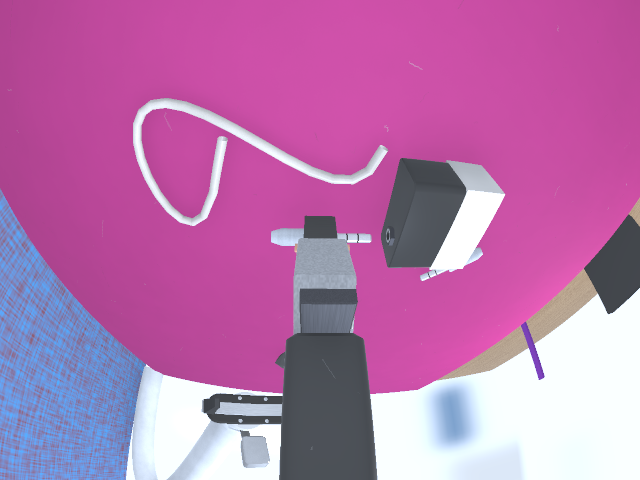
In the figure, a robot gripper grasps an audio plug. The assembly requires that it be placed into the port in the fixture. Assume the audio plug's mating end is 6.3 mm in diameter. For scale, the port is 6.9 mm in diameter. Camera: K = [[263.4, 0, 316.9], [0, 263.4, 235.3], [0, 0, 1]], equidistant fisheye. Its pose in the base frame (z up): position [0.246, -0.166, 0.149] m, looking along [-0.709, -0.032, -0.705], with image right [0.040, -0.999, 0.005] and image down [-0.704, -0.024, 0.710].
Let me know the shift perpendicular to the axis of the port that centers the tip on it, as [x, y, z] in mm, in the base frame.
[0.0, 0.0, -3.1]
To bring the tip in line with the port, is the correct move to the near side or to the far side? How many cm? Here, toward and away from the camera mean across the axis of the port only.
Hard to tell from this view: somewhere between 0.5 cm to the near side and 0.6 cm to the far side. A closer look or another angle would help.
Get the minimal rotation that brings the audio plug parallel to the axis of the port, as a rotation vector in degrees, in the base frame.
[0, 0, 0]
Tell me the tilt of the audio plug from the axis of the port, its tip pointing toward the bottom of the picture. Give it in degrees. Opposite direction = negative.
0
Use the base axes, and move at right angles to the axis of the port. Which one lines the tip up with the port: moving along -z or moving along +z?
-z
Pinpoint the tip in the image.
(370, 238)
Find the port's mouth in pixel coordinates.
(388, 235)
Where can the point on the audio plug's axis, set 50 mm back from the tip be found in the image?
(297, 237)
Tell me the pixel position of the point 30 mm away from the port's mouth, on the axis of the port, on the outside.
(346, 234)
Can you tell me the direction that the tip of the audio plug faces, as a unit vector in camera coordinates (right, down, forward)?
[1.00, 0.02, 0.02]
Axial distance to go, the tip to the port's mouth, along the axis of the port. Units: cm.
1.3 cm
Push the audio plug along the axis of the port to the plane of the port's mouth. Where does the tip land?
(388, 238)
